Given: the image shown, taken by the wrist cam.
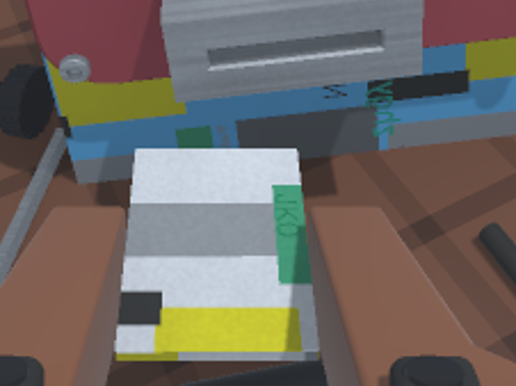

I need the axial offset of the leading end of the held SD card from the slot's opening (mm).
3.7

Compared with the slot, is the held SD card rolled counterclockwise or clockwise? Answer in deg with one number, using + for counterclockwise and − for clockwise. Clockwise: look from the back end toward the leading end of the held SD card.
-6

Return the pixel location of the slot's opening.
(295, 50)

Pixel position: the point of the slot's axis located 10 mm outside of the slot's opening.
(304, 99)

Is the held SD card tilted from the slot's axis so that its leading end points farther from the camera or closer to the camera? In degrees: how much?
1 degree farther

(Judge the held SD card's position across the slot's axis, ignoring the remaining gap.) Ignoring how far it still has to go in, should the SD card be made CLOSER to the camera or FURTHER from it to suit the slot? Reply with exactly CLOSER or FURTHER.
CLOSER

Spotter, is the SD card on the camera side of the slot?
No

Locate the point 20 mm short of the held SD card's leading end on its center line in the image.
(216, 268)

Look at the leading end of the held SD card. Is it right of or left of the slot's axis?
left

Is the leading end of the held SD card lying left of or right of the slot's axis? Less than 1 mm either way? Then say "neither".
left

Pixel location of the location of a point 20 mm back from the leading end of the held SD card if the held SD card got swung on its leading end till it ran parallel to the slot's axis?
(223, 269)

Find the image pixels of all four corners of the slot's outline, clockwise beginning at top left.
(207, 51), (381, 31), (382, 48), (210, 68)

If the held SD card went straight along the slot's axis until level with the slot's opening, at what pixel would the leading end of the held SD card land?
(215, 134)

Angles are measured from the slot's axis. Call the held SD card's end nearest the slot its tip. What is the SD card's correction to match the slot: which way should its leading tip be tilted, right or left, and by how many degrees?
Left, 2 degrees

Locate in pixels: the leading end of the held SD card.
(216, 152)

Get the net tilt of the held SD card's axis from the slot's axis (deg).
2
